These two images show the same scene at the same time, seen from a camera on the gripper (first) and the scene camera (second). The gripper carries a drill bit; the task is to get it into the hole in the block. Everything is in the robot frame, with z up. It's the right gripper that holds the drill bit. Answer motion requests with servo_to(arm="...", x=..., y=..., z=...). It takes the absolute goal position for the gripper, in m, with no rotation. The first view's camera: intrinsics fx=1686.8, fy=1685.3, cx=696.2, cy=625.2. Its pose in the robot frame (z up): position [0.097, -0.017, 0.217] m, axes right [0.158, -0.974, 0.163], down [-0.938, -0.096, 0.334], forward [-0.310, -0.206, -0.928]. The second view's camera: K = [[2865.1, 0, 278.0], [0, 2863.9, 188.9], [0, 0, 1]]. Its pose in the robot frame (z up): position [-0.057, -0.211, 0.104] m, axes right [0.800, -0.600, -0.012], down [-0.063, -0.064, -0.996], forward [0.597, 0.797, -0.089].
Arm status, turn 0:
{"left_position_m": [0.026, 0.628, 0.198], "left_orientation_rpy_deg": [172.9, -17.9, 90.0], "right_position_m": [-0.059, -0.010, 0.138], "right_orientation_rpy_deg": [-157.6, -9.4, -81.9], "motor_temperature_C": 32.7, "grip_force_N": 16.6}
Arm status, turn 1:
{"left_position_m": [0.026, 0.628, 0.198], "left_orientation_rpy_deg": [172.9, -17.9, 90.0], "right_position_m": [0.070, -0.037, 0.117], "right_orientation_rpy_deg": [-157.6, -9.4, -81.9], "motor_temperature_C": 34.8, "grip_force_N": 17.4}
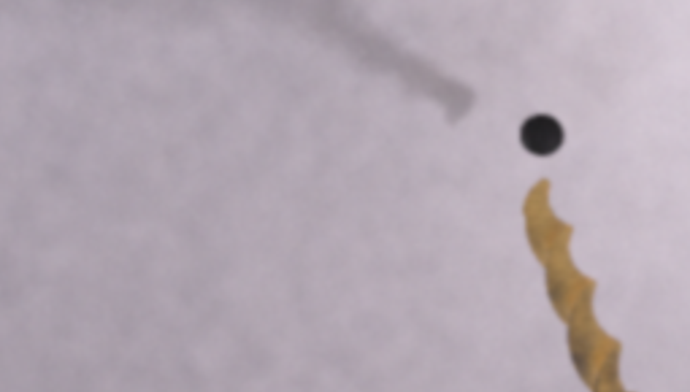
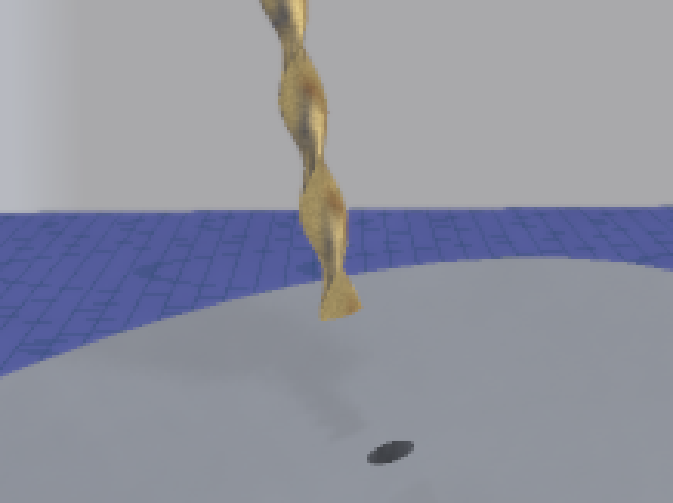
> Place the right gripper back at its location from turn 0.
servo_to(arm="right", x=-0.059, y=-0.010, z=0.138)

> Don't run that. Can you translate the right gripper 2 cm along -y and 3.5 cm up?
servo_to(arm="right", x=0.070, y=-0.057, z=0.152)

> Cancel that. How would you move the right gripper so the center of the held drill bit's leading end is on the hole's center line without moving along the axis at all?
servo_to(arm="right", x=0.070, y=-0.038, z=0.117)
